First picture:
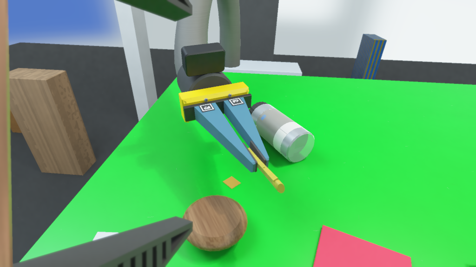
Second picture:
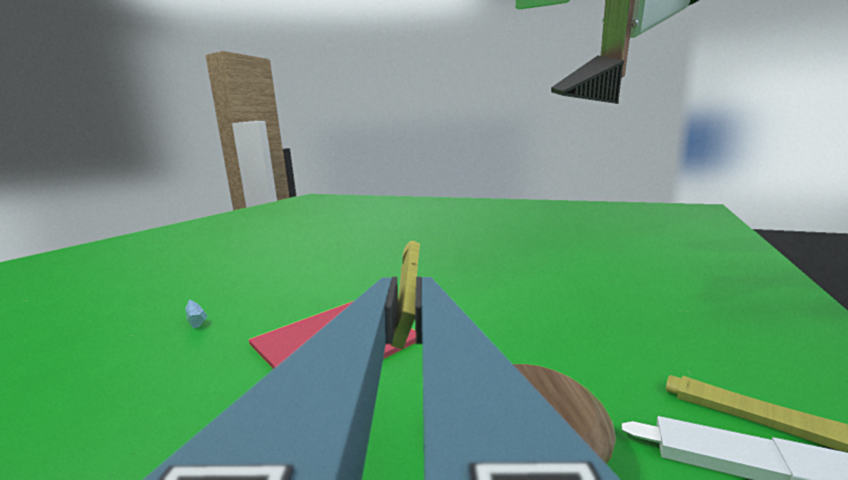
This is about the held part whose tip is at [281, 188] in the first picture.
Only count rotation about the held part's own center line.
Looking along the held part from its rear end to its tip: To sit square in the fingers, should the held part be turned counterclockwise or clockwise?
Counterclockwise
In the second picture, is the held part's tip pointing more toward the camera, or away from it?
Away
